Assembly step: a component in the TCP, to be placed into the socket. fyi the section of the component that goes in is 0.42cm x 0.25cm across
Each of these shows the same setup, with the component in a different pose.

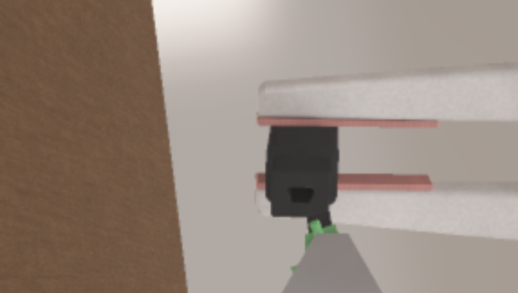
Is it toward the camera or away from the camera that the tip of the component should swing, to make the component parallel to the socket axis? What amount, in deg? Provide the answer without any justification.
0°

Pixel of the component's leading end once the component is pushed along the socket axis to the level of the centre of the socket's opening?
[320, 193]

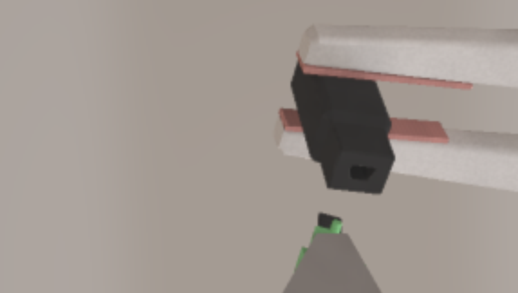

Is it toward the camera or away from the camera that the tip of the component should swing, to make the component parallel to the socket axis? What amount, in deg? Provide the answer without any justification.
toward, 20°

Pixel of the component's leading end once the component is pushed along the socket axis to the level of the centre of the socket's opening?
[316, 178]
